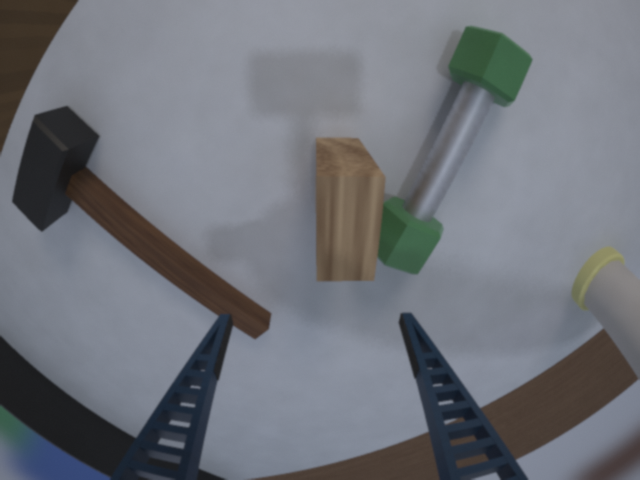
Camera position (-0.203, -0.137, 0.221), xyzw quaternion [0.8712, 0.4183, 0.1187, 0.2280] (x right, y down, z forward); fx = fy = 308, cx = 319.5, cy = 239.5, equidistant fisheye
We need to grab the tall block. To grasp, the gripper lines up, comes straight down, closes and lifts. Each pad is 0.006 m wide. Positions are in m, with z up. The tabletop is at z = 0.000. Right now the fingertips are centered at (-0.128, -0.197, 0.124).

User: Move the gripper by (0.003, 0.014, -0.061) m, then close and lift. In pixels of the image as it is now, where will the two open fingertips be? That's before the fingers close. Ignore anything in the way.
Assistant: (273, 240) and (398, 239)

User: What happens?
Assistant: It's held firmly, and lifts cleanly.
